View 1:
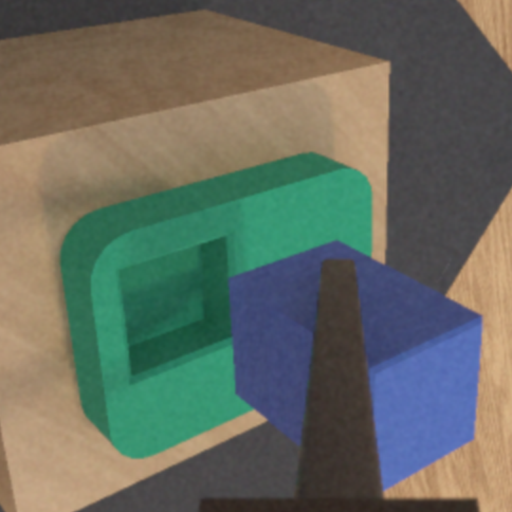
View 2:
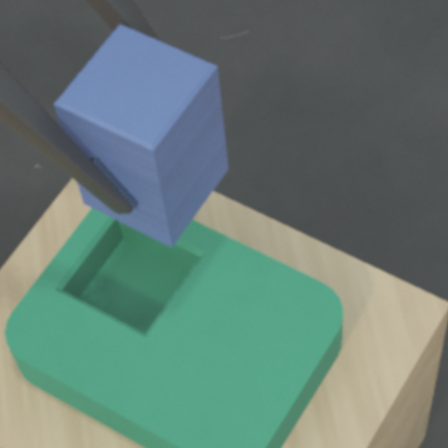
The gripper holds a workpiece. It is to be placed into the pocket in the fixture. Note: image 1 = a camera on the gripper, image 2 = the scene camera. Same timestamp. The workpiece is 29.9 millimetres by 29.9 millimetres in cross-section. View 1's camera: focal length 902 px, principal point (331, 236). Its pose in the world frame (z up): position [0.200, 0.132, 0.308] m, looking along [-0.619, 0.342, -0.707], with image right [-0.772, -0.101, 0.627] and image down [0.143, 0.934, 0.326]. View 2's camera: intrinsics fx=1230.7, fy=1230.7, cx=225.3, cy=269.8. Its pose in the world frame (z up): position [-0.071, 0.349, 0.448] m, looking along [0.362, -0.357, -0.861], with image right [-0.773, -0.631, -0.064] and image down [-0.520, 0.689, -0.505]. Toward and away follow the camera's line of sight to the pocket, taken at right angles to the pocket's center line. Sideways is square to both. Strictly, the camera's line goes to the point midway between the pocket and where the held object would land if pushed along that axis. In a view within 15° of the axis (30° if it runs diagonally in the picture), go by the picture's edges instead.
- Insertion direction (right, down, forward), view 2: [0.06, 0.50, 0.86]

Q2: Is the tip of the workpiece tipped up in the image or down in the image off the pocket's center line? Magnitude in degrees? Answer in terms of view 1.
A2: 0°
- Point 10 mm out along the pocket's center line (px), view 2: (126, 254)

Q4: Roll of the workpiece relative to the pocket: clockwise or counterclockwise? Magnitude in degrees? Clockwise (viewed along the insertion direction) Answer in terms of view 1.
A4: 0°
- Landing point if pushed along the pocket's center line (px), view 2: (169, 253)
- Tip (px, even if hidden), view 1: (284, 314)
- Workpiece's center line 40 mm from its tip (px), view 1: (403, 392)
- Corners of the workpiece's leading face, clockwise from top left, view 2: (142, 134), (224, 172), (171, 245), (88, 204)
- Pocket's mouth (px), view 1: (182, 307)
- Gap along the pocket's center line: 36 mm

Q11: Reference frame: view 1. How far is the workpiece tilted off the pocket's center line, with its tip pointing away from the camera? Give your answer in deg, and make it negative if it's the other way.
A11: 0
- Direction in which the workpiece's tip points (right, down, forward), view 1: [-0.63, -0.33, 0.71]
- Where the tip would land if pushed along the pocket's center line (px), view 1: (202, 261)
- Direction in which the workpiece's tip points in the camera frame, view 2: [0.06, 0.50, 0.86]
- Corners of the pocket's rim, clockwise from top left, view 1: (121, 272), (229, 237), (235, 338), (134, 379)

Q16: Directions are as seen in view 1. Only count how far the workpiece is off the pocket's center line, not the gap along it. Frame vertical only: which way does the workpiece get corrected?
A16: Toward the bottom

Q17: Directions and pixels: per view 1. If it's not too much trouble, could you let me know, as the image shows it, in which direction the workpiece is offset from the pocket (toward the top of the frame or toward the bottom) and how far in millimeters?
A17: Toward the top of the frame, 13 mm
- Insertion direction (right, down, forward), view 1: [-0.63, -0.33, 0.71]
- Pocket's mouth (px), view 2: (130, 270)
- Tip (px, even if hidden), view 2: (156, 188)

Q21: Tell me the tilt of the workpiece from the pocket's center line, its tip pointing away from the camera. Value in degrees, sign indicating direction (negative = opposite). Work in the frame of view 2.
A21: 0
